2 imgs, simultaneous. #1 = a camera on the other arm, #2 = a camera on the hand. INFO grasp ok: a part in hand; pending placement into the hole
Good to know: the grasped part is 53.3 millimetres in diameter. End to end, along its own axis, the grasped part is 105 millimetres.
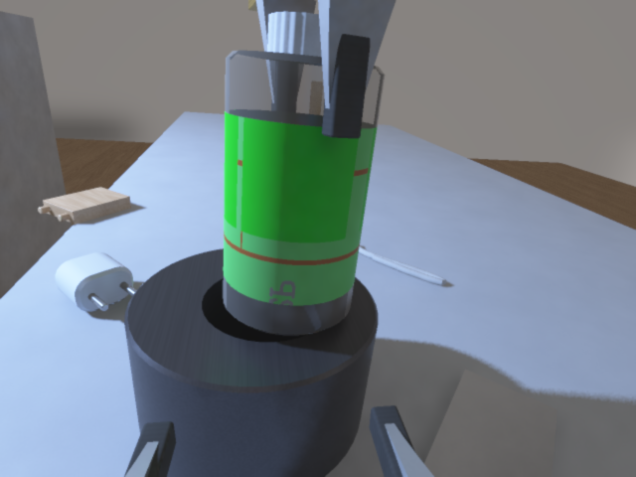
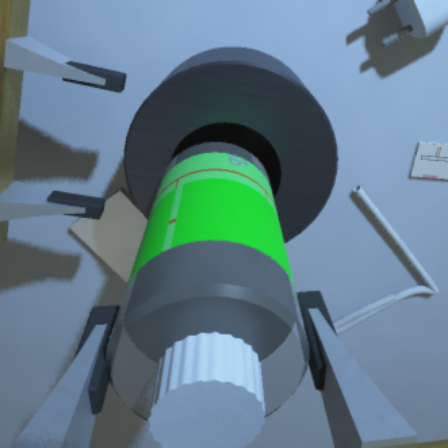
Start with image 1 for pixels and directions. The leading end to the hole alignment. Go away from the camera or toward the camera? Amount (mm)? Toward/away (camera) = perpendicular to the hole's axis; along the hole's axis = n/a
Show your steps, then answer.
Image 1: leading end at (287, 300), hole at (268, 300)
Image 2: leading end at (215, 190), hole at (225, 175)
Let g be the gap along the axis, d the offset away from image 1's camera, and s the offset to the right in image 1
s ≈ 8.2 mm
In image 1 it looks 0.1 mm out along the axis: 0.83 g + 0.55 d - 0.02 s = 0.1
In image 2 it looks -4.1 mm across the axis (right is positive): 0.98 d - 0.21 s = -4.1
Solving: g = 1.9 mm, d = -2.4 mm
Final answer: away, 2.4 mm
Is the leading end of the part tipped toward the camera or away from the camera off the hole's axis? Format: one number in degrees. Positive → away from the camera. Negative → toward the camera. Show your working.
Leading end at (287, 300)
50 mm back along its center line: (296, 185)
If it were straight, that would be at (295, 187)
The difference has a component of 1.7 px away from the camera
At about 0.77 px/mm, that's 1.7 / 0.77 = 2.2 mm
Its back end leans asin(2.2 / 50) = 3° that way, so its leading end points toward the camera
Final answer: -3
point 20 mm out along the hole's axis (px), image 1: (270, 258)
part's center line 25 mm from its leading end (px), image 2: (214, 219)
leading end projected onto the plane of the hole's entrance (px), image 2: (216, 188)
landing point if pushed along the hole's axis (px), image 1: (287, 304)
